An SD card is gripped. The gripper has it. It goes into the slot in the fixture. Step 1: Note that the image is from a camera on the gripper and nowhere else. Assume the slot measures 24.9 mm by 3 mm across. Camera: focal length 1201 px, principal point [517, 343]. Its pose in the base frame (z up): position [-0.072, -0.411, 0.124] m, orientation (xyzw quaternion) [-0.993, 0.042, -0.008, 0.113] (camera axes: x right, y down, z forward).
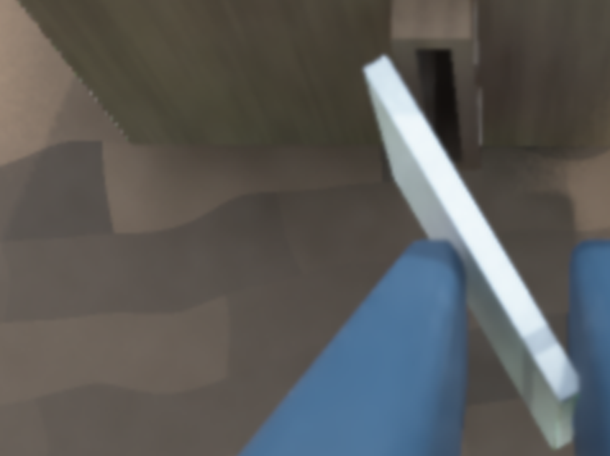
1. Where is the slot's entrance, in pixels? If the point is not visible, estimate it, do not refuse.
[441, 112]
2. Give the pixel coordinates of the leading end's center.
[389, 122]
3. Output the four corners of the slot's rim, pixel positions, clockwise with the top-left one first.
[414, 48], [451, 48], [463, 163], [433, 163]
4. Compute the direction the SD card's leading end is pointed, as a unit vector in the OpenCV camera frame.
[-0.50, -0.84, 0.21]
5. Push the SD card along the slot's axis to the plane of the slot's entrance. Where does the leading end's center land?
[390, 115]
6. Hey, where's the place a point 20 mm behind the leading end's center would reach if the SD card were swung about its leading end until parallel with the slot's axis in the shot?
[384, 336]
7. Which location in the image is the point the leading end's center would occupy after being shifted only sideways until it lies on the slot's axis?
[441, 119]
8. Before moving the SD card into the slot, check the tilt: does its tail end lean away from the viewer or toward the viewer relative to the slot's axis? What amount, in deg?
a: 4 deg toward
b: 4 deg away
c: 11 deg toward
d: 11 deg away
a
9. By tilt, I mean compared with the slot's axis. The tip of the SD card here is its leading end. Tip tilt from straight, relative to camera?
4° away from the camera.
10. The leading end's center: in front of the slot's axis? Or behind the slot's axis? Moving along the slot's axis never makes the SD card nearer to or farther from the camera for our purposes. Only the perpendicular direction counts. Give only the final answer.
Behind
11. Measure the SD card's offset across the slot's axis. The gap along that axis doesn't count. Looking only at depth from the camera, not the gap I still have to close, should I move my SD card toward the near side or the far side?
Toward the near side.
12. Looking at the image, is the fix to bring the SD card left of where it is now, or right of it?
The fix is to bring it right.
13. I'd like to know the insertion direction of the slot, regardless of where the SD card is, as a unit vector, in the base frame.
[0.09, 1.00, 0.00]
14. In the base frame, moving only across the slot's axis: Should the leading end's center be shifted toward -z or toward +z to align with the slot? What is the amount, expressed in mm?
+z, 0.6 mm
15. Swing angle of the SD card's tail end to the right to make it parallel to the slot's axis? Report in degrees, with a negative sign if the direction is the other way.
-30
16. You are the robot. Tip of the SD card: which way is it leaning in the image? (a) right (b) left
b
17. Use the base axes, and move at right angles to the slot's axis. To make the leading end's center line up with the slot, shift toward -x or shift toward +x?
+x
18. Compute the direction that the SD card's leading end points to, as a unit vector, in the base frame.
[-0.42, 0.91, -0.02]
